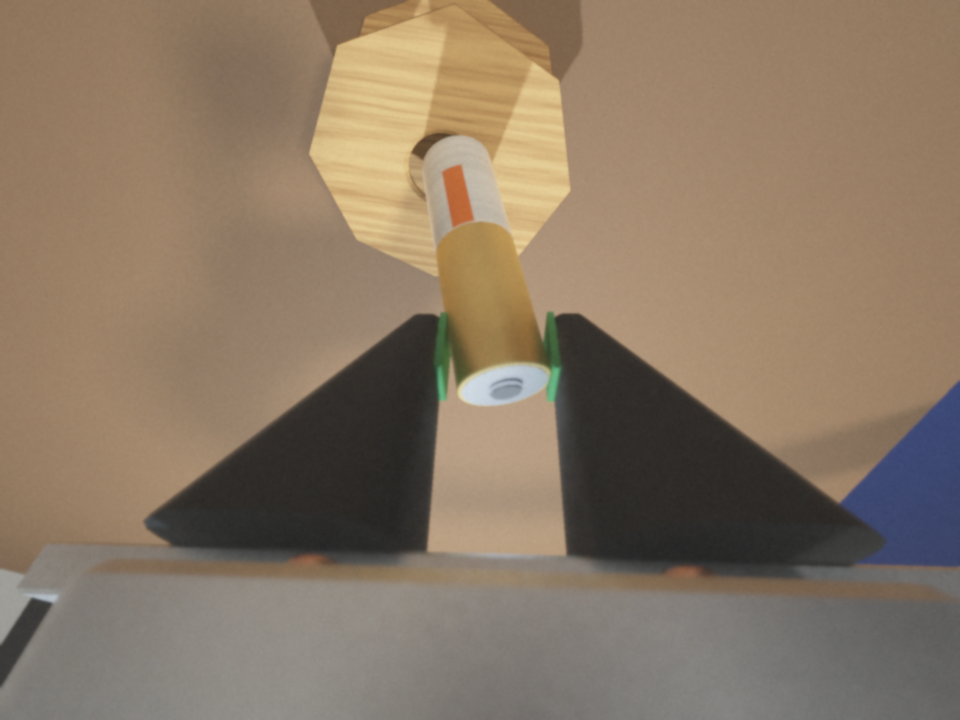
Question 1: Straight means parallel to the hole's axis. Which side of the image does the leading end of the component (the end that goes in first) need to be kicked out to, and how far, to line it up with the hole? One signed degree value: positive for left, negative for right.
-14°
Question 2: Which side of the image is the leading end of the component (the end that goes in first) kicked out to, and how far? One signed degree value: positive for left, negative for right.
14°
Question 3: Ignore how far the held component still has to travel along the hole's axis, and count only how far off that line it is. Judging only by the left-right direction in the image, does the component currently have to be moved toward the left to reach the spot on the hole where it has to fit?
Yes
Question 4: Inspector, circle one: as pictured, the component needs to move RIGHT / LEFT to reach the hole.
Left
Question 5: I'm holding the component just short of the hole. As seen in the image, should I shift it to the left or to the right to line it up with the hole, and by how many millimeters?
To the left, 3.5 mm
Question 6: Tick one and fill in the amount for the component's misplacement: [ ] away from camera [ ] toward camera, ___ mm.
Toward camera, 2.8 mm
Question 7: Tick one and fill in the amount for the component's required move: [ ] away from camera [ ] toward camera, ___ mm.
Away from camera, 2.8 mm
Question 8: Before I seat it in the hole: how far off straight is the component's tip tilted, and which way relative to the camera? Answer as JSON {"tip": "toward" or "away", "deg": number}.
{"tip": "toward", "deg": 9}
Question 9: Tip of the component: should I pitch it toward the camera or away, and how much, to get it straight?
Away, 9°
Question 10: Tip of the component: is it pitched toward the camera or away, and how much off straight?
Toward, 9°
